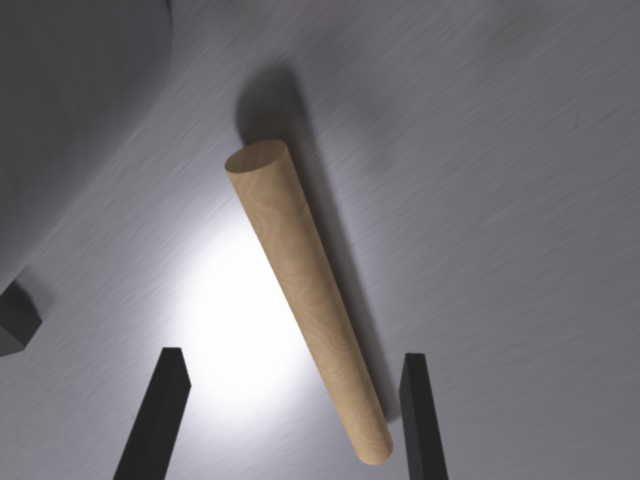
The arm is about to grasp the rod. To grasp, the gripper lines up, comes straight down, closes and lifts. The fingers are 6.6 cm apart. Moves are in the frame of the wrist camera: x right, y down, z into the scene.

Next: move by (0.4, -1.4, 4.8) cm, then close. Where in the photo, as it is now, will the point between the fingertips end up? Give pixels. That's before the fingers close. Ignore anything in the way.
(311, 301)

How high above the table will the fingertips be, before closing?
1.9 cm

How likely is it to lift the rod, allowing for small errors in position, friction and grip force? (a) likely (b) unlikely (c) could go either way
b

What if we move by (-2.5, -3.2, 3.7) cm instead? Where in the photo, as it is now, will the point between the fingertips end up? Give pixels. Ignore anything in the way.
(234, 259)

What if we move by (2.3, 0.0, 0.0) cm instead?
(369, 367)

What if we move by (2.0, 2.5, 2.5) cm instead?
(353, 418)

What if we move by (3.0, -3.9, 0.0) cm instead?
(392, 240)

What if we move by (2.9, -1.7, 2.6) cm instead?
(378, 301)

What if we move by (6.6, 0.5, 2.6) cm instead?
(479, 362)

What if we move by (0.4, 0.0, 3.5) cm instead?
(310, 342)

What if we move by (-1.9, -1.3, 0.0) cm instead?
(231, 323)
